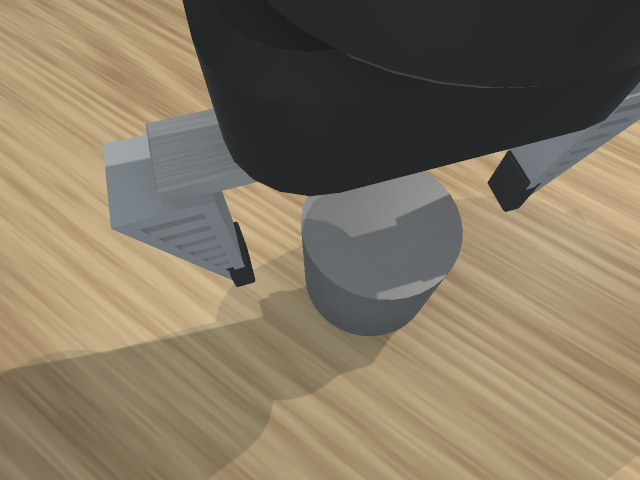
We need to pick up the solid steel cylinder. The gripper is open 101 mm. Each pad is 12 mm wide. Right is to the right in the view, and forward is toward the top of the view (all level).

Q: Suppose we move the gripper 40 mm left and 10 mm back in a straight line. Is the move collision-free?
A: No
